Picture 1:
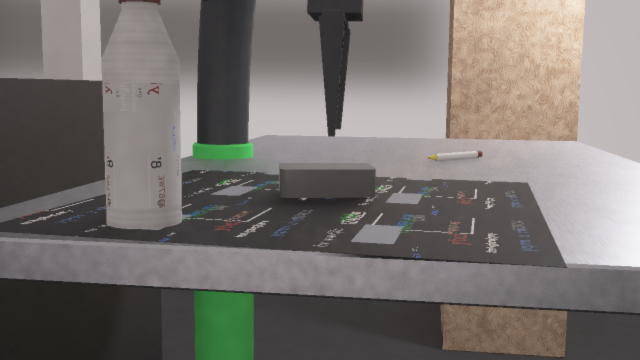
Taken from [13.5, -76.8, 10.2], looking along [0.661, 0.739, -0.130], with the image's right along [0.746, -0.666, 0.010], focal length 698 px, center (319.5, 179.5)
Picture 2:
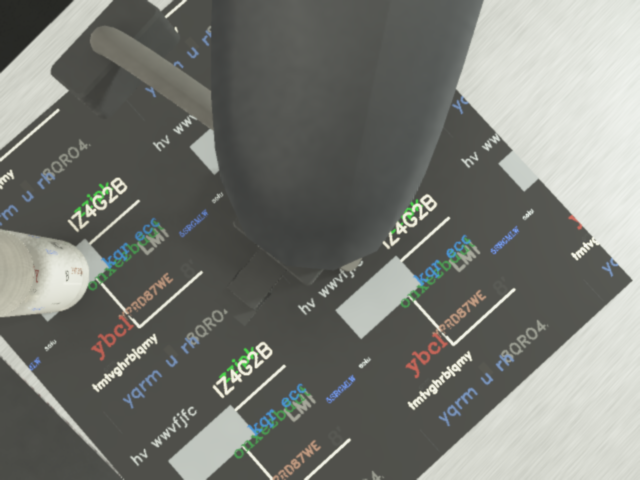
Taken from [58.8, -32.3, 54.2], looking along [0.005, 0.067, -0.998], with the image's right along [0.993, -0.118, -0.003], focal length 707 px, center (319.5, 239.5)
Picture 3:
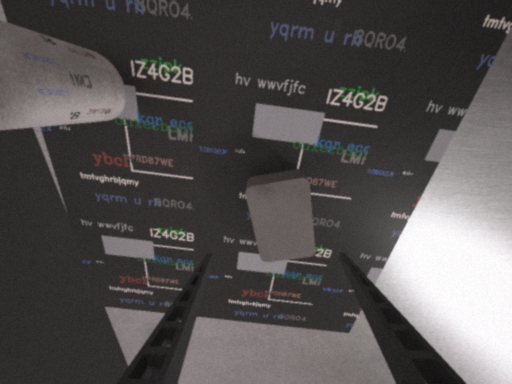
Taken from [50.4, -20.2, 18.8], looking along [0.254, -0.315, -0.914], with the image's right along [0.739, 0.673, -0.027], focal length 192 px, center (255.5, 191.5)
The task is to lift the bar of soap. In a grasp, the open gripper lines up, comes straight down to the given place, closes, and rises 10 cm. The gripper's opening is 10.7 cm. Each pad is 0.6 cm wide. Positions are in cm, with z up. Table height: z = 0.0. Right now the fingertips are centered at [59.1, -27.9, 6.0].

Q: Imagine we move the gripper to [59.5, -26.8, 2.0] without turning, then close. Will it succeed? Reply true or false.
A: true

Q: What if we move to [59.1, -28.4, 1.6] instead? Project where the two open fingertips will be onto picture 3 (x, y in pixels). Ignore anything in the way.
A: [219, 229] and [319, 228]

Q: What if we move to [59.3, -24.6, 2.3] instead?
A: [243, 210] and [353, 209]

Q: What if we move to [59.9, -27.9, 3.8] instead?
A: [224, 243] and [335, 243]

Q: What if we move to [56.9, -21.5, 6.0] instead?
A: [241, 188] and [392, 186]

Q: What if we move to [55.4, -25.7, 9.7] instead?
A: [170, 245] and [352, 244]

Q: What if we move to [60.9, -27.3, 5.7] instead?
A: [233, 260] and [355, 260]

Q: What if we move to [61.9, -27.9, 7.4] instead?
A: [235, 285] and [367, 285]
